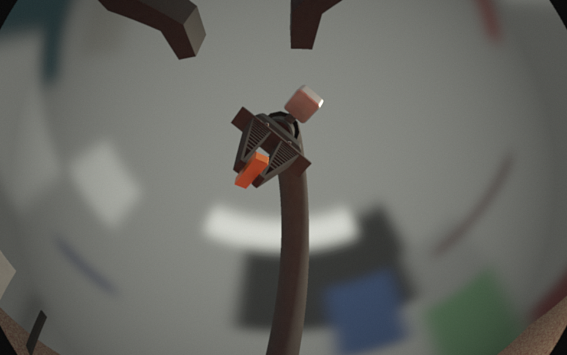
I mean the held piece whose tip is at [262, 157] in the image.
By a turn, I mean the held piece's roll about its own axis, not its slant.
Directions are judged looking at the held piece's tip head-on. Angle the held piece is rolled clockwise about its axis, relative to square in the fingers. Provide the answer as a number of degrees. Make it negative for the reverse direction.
-21

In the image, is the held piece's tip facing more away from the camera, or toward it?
Toward
